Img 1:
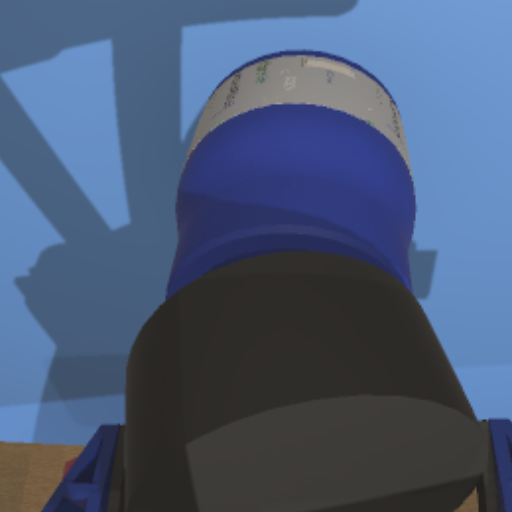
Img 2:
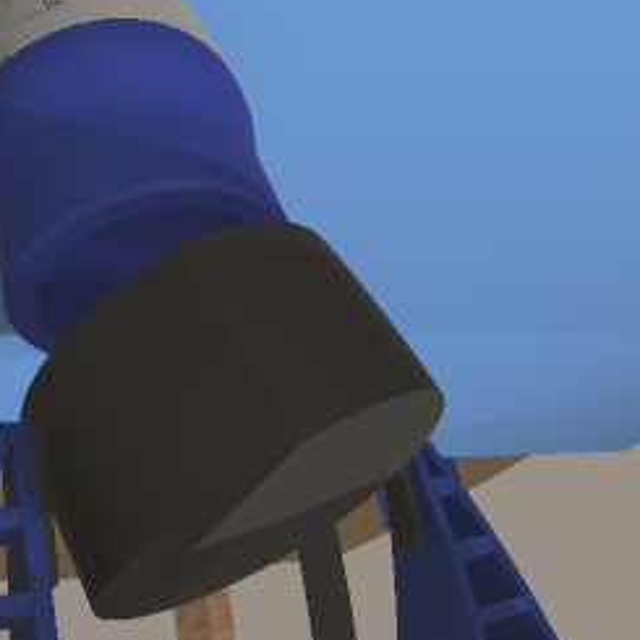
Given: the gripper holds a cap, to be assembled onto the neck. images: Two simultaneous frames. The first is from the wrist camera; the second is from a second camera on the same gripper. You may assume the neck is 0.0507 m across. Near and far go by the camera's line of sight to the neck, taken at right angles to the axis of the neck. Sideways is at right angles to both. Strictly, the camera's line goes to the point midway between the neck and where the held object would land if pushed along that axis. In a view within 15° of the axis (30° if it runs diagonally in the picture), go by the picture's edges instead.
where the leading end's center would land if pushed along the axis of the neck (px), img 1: (286, 307)
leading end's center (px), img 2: (187, 365)
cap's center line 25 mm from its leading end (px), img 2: (271, 509)
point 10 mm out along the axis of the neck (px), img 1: (286, 362)
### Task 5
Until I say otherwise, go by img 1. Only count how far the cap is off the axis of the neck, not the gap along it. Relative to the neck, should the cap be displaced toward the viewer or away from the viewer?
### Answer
Away from the viewer
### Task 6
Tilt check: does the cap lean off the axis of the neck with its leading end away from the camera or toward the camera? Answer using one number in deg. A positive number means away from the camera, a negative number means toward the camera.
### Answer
11
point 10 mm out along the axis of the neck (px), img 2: (169, 344)
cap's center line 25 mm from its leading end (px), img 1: (310, 501)
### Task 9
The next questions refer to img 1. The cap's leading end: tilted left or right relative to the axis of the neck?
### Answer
left
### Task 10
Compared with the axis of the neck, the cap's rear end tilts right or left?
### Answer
right
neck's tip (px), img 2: (154, 292)
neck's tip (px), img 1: (288, 320)
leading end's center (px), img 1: (282, 378)
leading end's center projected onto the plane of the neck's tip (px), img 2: (162, 276)
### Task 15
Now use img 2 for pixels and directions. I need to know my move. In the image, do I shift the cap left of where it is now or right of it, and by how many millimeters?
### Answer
Left of it, 2.0 mm
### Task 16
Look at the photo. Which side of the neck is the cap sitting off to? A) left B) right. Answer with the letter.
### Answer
B
